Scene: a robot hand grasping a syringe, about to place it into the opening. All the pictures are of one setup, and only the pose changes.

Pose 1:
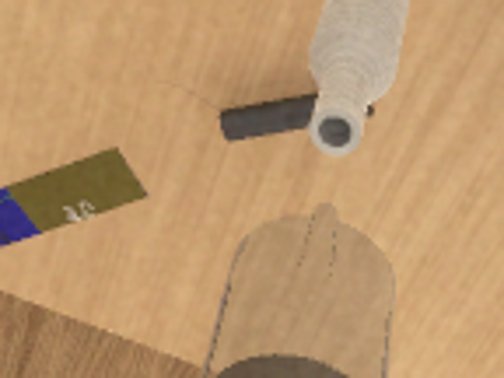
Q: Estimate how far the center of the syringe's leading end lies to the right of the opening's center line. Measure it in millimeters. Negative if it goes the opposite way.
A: 1.4

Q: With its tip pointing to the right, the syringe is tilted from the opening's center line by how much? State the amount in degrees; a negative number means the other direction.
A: -2

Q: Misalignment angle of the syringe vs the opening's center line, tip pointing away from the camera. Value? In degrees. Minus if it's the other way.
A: -2

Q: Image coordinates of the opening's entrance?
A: (335, 132)

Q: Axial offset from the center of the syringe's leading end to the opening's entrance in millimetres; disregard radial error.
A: 10.6 mm

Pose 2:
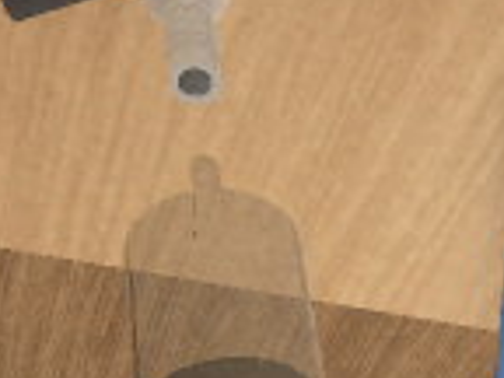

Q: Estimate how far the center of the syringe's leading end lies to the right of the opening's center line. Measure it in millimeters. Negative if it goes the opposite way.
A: -0.1

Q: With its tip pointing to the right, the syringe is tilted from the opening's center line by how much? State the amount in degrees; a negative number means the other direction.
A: 0

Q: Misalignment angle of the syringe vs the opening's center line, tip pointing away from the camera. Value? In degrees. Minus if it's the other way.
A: 0

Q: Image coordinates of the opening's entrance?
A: (195, 82)

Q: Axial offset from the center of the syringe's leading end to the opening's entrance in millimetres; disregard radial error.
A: 16.0 mm
